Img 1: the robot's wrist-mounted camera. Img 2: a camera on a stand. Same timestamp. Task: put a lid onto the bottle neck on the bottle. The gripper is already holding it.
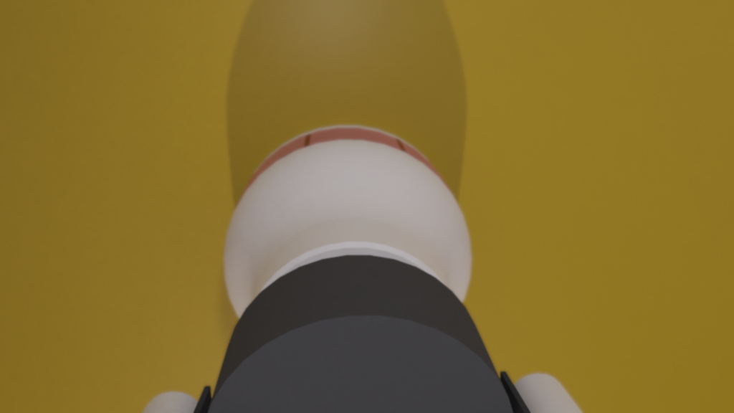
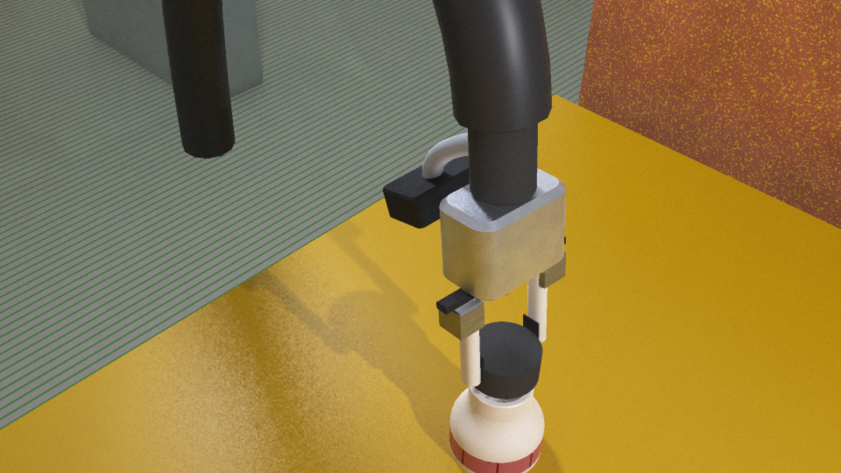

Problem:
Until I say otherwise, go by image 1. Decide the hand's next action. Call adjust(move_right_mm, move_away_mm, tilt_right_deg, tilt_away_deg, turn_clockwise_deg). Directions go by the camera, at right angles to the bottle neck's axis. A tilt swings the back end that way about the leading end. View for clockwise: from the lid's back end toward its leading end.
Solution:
adjust(0.2, 0.0, 0, 0, 0)
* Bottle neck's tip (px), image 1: [354, 343]
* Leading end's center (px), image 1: [355, 373]
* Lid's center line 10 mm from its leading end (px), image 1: [357, 404]
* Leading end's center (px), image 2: [502, 371]
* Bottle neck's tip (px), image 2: [501, 381]
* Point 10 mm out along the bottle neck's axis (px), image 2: [502, 372]
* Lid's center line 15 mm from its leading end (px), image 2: [504, 356]
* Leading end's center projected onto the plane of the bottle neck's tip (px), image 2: [501, 382]
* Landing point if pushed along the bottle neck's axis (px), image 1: [353, 343]
